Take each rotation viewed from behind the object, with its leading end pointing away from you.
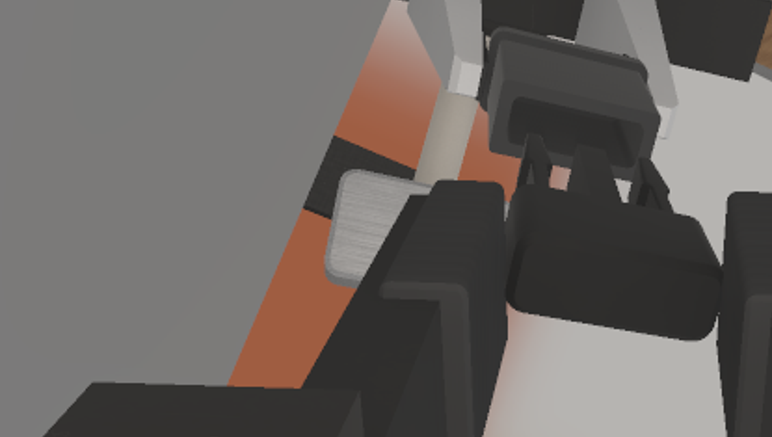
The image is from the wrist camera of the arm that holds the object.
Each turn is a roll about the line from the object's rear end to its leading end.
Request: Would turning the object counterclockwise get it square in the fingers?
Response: yes
